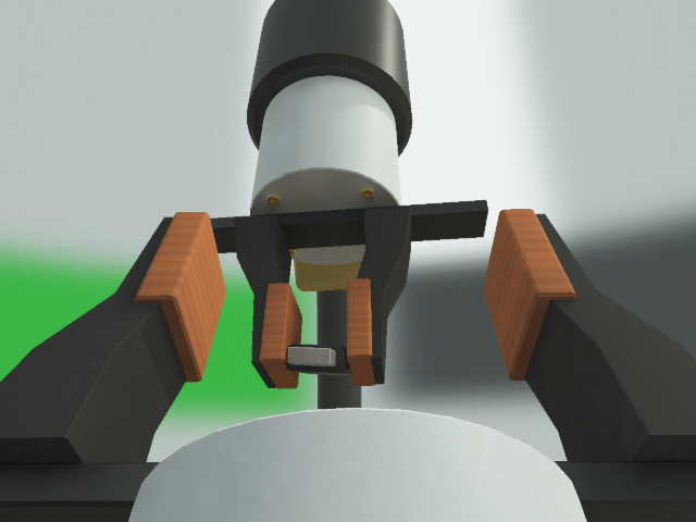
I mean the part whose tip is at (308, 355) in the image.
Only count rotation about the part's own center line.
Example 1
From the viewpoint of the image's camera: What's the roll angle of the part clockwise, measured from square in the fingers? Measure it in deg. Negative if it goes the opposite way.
5

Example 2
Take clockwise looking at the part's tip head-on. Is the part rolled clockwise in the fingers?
yes

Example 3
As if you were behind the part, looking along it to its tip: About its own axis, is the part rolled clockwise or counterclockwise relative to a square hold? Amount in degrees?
counterclockwise, 5°
